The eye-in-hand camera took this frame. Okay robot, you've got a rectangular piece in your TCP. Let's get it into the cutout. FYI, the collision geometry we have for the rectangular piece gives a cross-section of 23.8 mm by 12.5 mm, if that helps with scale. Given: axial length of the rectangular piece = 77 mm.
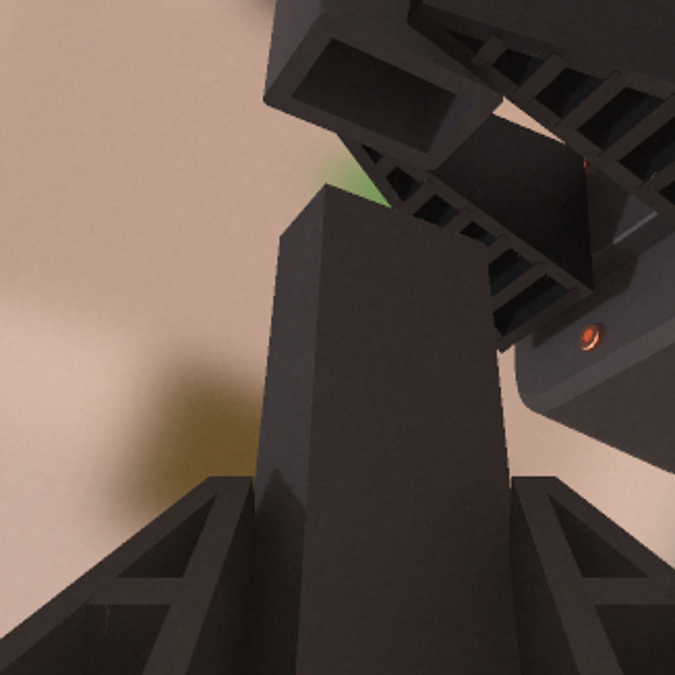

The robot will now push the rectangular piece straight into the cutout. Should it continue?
Yes. It's lined up and straight, so guide it straight in.
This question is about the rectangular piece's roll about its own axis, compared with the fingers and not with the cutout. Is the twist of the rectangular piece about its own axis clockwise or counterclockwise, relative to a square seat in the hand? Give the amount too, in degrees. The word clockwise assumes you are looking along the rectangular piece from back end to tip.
Clockwise, 31 deg
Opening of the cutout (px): (383, 100)
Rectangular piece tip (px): (383, 232)
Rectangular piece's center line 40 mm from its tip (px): (383, 557)
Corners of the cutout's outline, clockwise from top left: (332, 37), (475, 103), (426, 153), (290, 96)
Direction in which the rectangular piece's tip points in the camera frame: [0.00, -0.77, 0.64]
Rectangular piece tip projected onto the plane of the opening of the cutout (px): (382, 101)
